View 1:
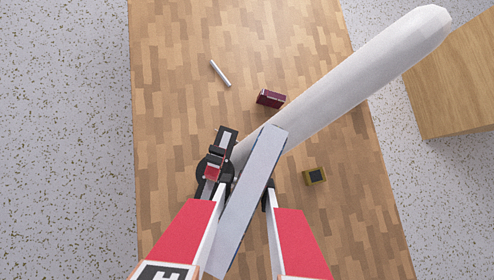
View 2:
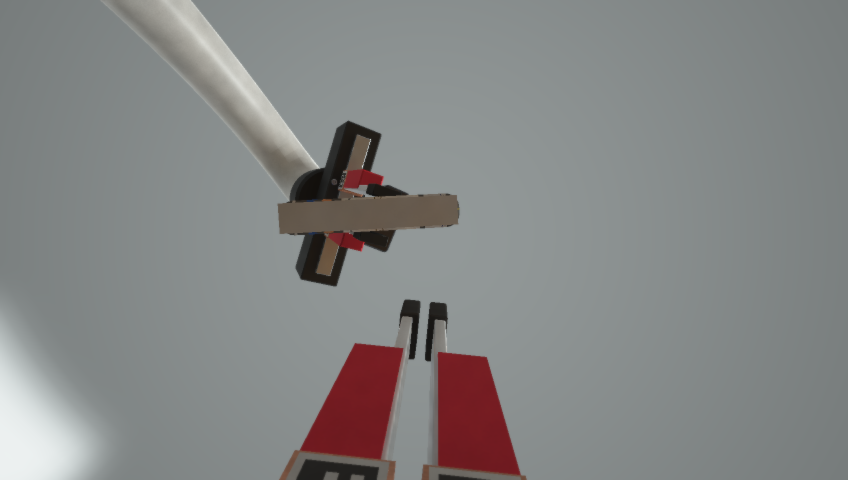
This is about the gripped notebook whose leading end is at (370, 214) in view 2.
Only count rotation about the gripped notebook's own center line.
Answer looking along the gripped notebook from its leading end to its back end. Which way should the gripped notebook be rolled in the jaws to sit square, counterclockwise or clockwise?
Clockwise
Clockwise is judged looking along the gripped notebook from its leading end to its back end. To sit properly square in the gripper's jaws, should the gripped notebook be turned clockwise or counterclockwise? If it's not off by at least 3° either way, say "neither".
Clockwise
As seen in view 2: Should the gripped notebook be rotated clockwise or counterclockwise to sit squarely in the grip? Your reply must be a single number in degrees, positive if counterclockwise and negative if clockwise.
-20
